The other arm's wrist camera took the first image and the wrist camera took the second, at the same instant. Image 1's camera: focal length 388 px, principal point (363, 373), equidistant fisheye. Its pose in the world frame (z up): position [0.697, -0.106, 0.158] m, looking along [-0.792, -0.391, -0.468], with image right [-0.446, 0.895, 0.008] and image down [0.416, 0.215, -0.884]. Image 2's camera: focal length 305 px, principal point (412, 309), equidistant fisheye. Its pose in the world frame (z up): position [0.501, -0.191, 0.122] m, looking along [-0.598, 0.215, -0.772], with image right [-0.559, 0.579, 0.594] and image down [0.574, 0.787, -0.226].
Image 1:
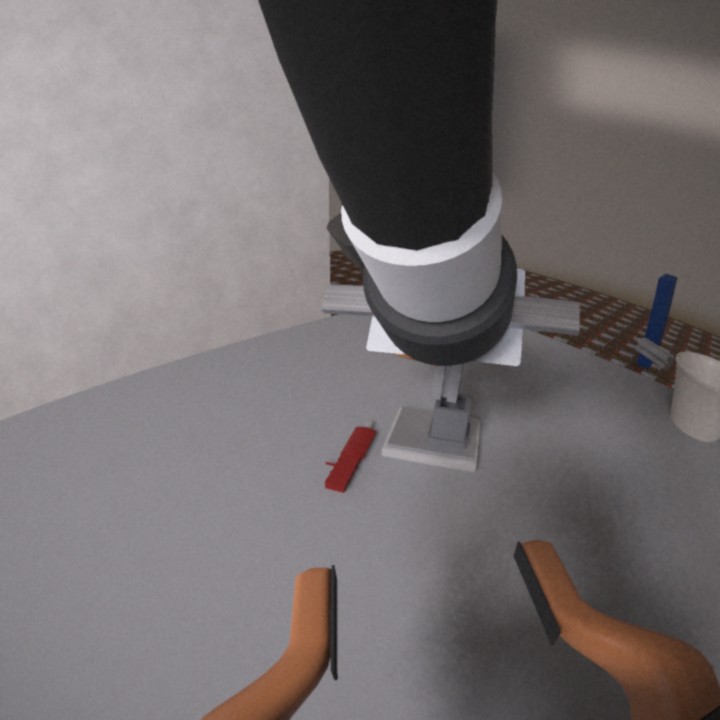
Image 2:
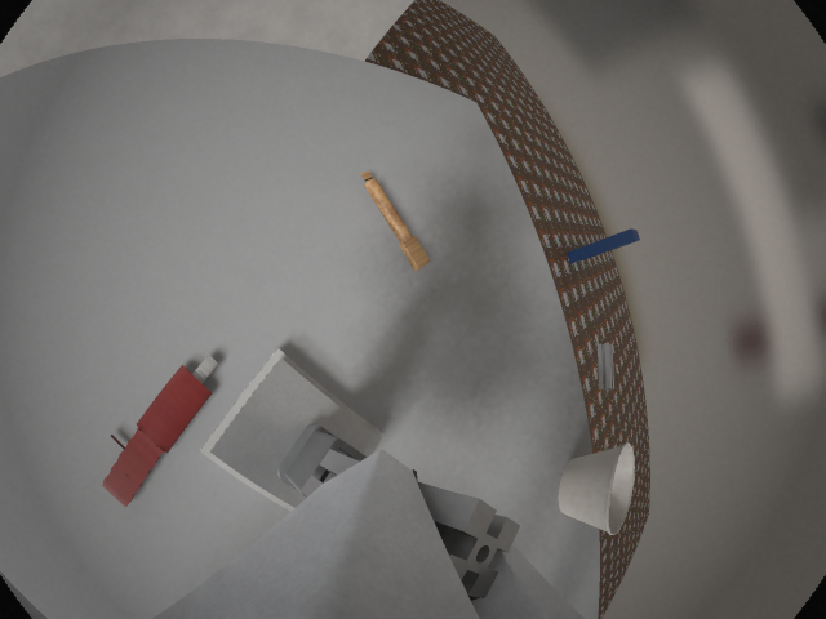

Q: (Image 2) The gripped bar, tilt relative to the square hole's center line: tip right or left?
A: left

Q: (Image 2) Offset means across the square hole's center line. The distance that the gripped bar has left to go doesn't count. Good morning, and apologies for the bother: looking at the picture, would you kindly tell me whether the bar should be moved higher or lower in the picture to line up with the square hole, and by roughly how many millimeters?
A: Lower, by 2 mm

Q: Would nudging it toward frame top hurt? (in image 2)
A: Yes

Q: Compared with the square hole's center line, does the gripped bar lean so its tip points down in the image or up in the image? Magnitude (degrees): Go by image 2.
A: 0 degrees

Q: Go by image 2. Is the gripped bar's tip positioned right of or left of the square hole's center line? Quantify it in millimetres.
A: left, 6 mm
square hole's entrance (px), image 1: (453, 401)
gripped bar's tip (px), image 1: (445, 394)
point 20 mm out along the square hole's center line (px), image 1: (457, 372)
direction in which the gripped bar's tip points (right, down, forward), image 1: [-0.04, 0.89, 0.46]
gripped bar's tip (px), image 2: (335, 483)
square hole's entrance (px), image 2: (346, 482)
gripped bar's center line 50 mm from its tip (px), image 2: (466, 548)
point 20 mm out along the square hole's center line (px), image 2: (378, 501)
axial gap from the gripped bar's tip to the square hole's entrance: 5 mm
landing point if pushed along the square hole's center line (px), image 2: (328, 478)
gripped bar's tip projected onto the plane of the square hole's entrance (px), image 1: (444, 401)
